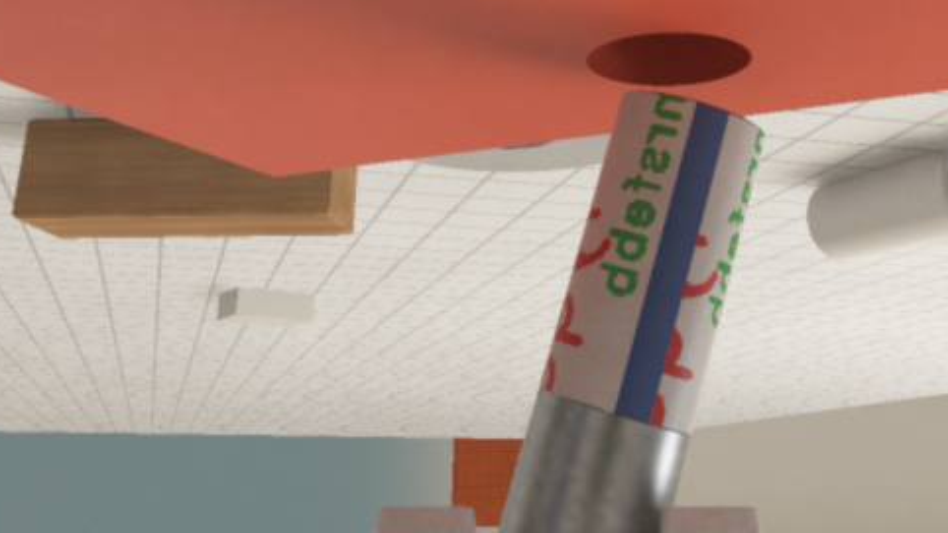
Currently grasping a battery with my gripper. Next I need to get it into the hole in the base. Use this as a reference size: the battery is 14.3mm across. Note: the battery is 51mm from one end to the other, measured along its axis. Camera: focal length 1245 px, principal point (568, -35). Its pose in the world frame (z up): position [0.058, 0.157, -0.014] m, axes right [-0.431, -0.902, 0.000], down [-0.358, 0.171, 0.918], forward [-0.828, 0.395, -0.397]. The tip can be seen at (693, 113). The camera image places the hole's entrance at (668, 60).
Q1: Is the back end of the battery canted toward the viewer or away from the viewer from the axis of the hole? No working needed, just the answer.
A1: Away
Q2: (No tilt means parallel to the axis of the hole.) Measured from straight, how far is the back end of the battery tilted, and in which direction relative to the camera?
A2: 5°, away from the camera
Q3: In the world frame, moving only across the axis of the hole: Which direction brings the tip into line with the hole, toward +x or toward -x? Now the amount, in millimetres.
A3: 4.2 mm +x
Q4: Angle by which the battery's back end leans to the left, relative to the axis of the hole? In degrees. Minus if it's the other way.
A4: 17
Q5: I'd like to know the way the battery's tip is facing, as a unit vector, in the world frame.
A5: [-0.02, -0.30, -0.95]
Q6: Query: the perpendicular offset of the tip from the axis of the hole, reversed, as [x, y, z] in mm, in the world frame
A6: [4.2, 0.8, 0.0]
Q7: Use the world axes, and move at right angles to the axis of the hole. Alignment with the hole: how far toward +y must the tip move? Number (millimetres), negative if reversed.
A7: 0.8
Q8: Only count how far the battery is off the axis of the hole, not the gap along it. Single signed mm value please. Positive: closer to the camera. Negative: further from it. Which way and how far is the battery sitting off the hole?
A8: -3.6
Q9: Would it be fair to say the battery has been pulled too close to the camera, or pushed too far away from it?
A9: pushed
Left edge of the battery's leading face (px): (622, 94)
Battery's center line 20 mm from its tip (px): (638, 319)
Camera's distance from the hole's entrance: 12.0 cm
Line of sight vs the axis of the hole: 71°
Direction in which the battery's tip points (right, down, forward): [0.28, -0.92, 0.27]
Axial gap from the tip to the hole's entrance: 4.2 mm
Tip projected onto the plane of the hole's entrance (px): (692, 72)
